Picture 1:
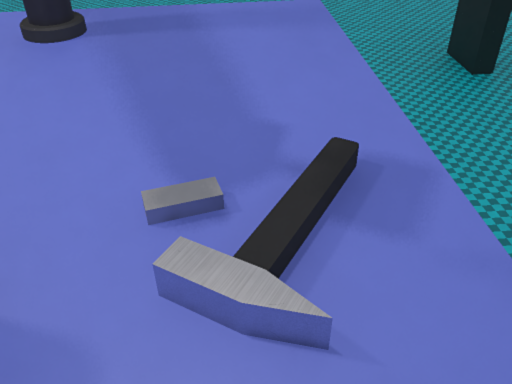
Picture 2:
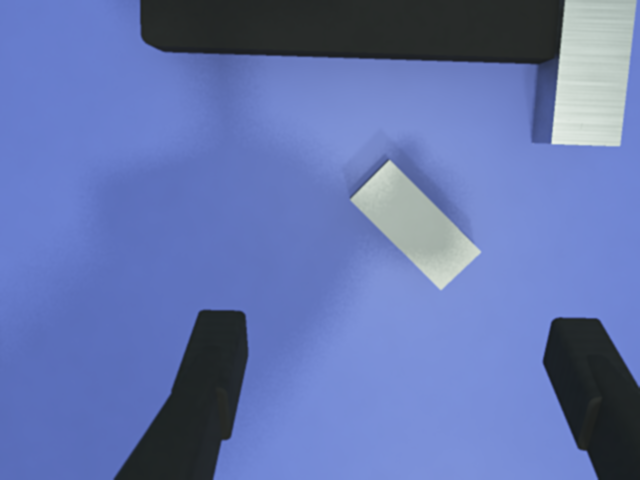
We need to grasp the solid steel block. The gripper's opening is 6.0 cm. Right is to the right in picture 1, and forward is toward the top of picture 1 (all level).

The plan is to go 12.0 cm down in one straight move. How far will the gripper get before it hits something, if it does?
All the way
